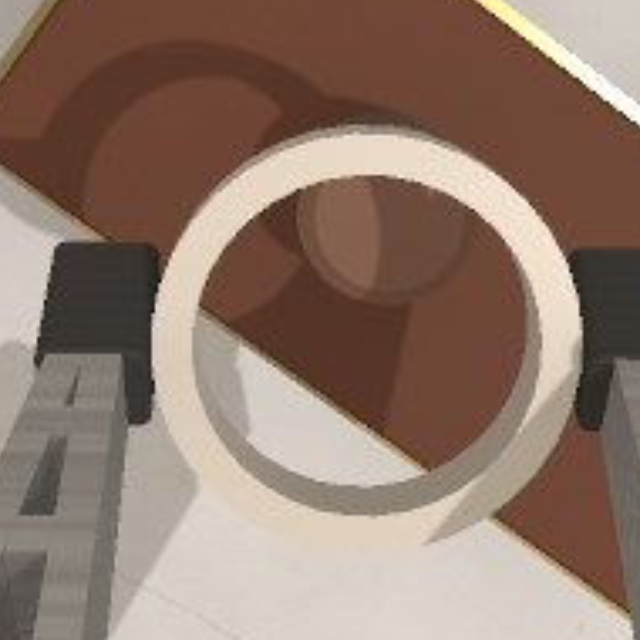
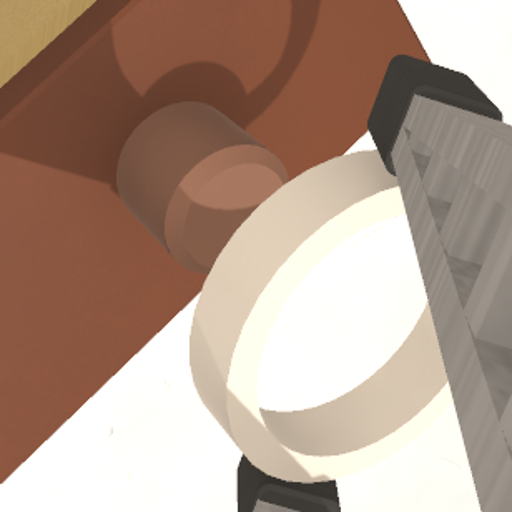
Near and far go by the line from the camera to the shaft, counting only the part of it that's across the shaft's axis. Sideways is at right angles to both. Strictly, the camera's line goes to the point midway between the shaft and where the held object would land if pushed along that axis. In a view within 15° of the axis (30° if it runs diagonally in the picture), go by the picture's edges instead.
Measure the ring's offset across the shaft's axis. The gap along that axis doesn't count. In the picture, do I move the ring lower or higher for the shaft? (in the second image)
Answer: Move it lower in the picture.
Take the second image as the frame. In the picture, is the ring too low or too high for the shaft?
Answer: It's too high in the picture.
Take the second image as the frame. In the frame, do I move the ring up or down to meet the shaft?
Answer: down
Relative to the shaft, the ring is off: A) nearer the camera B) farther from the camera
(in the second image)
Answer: A
